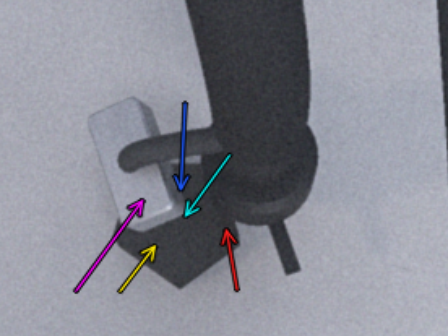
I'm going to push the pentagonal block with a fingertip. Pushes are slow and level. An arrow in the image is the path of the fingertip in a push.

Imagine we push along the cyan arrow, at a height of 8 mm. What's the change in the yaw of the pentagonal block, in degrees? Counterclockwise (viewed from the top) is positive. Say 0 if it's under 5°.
0

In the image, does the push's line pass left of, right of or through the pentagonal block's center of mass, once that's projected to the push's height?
Through it

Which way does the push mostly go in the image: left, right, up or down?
down

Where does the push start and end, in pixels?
From (229, 155) to (185, 215)
